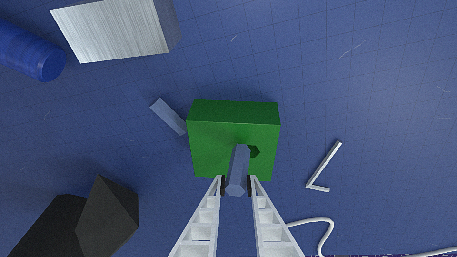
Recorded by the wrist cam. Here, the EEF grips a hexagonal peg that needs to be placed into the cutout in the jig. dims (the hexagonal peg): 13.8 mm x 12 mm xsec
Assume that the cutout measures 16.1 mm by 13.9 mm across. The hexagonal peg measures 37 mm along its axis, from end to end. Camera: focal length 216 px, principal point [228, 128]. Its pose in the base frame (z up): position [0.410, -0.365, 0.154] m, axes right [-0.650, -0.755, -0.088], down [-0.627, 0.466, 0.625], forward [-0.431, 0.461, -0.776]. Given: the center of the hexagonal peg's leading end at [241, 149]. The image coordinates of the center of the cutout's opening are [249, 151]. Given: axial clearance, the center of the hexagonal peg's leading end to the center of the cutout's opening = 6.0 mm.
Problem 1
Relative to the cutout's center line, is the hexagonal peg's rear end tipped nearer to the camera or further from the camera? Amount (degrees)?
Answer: 0.0 degrees
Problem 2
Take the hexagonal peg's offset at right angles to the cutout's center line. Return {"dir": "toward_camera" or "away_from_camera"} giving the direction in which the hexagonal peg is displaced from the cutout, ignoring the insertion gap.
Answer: {"dir": "toward_camera"}
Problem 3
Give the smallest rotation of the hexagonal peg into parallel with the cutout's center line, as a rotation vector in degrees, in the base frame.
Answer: [3, -3, 0]
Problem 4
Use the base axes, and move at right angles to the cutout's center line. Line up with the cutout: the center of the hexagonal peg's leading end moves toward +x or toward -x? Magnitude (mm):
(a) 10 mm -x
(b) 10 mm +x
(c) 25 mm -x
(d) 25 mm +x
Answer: a
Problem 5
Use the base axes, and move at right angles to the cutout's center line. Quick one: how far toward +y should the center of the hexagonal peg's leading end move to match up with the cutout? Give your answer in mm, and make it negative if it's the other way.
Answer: 0
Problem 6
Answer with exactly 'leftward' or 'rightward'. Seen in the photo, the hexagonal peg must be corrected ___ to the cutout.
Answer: rightward
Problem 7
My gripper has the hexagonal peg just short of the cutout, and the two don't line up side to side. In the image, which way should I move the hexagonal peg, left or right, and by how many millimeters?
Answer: Right, 7 mm
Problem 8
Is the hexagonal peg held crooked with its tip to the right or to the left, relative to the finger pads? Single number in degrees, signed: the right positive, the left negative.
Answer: 8.2
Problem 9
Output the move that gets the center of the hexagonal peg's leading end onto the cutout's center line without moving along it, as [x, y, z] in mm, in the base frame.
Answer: [-10.2, -0.1, 0.0]
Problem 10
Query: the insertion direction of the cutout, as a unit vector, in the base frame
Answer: [0.00, 0.00, -1.00]
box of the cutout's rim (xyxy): [240, 145, 259, 158]
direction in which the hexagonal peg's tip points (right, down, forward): [0.16, -0.62, 0.77]
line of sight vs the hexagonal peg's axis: 44.7 degrees
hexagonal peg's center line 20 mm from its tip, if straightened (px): [240, 170]
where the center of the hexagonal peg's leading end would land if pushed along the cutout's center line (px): [241, 144]
